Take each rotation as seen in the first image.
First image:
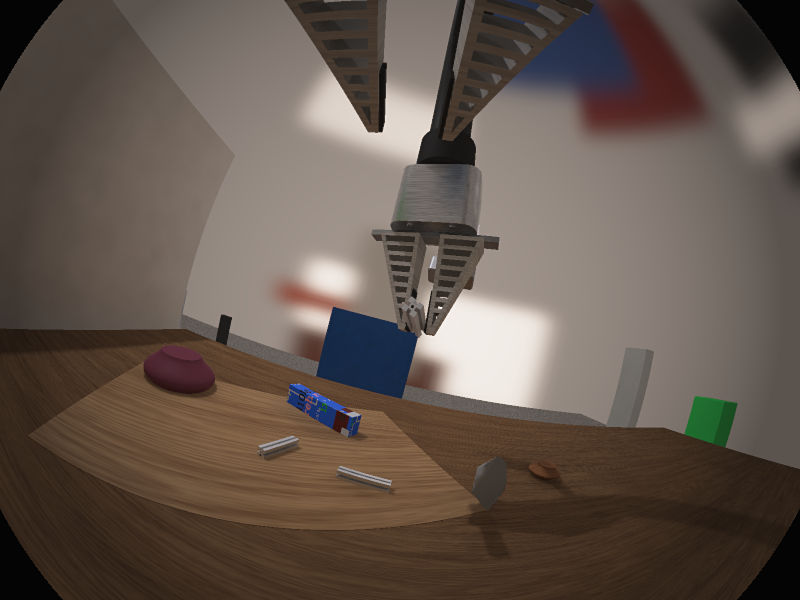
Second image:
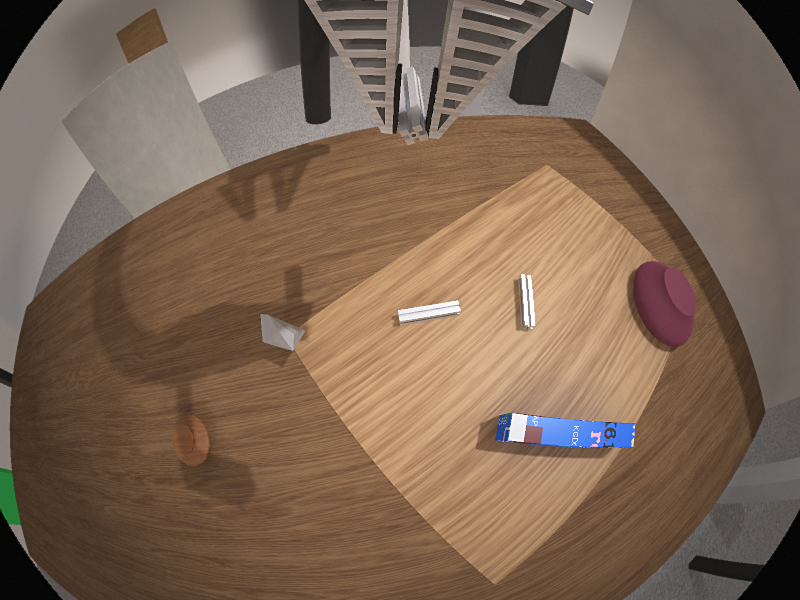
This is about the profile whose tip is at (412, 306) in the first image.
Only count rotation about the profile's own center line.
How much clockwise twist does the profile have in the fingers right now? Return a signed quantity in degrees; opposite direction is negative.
+27
